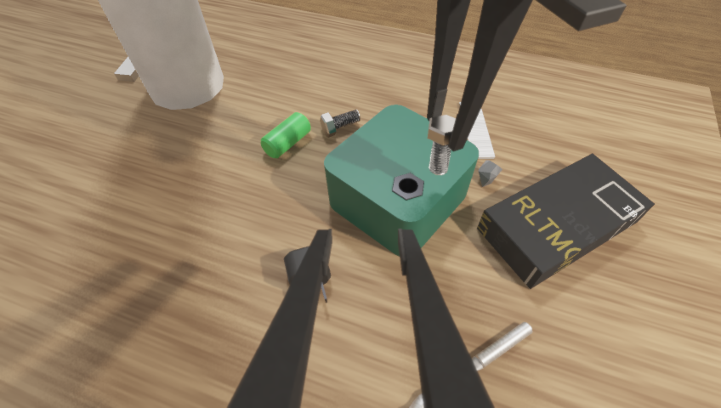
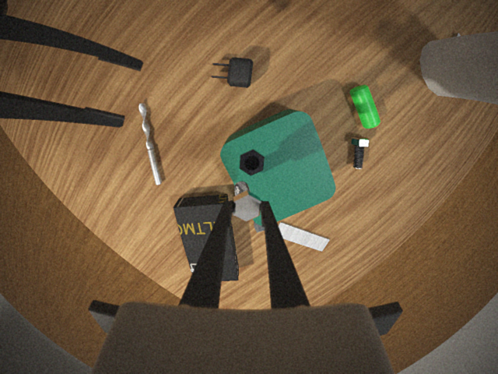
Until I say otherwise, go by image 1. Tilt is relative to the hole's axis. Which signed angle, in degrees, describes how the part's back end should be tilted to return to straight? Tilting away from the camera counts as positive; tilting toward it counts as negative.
-10°
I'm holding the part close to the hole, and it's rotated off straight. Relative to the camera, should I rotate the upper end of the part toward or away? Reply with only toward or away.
toward
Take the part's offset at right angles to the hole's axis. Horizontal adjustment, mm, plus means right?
-17.5 mm
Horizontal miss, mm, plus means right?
17.5 mm
